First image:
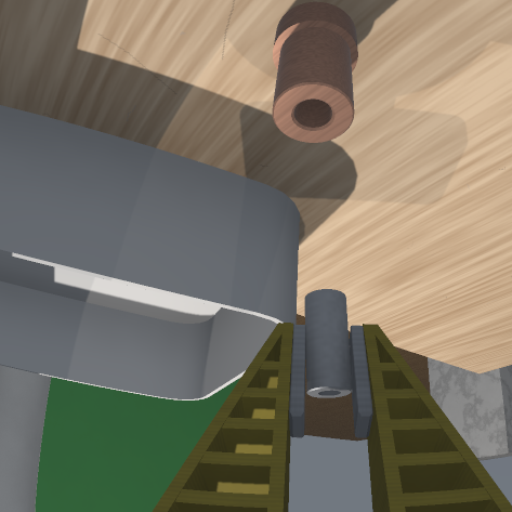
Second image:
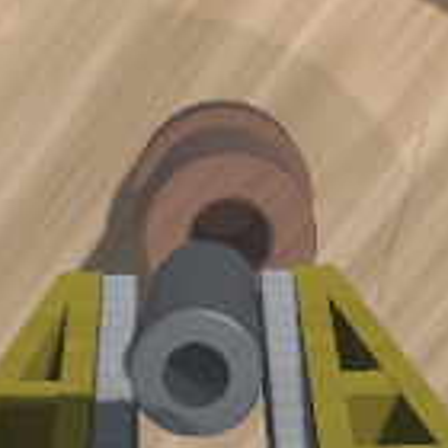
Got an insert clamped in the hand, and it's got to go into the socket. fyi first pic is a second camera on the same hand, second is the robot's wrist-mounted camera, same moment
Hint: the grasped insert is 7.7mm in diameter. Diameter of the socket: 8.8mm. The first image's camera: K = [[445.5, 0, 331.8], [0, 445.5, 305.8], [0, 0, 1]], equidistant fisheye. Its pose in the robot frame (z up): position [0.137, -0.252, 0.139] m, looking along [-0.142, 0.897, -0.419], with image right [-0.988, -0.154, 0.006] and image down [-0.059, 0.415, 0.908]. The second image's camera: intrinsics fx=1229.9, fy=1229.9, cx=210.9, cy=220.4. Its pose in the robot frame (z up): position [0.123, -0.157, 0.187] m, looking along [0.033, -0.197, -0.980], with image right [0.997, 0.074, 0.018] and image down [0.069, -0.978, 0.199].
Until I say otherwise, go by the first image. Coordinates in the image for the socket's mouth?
(313, 115)
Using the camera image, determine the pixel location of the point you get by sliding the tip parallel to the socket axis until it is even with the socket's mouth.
(325, 134)
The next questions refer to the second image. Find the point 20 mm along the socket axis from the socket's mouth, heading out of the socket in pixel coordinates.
(237, 289)
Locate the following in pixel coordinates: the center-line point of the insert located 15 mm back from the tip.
(197, 359)
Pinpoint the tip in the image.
(204, 293)
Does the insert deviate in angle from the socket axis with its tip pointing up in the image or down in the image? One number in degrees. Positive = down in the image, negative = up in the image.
0
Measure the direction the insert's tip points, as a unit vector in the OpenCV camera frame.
[0.02, -0.20, 0.98]
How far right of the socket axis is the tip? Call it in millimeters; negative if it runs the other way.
-3
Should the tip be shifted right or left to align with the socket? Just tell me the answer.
right
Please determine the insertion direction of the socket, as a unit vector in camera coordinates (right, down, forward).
[-0.02, -0.20, 0.98]
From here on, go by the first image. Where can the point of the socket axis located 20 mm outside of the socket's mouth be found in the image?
(311, 180)
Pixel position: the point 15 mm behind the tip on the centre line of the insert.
(328, 377)
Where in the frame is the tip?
(325, 298)
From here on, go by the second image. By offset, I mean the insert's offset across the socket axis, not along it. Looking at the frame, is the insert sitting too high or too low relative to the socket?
Too high
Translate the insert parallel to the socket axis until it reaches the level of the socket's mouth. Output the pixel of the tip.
(199, 188)
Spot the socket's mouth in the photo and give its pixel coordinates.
(230, 241)
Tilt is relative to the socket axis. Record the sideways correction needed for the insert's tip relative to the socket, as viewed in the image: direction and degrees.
Left, 2°
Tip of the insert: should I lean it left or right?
Left.
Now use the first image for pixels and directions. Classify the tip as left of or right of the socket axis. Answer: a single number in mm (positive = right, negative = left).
3
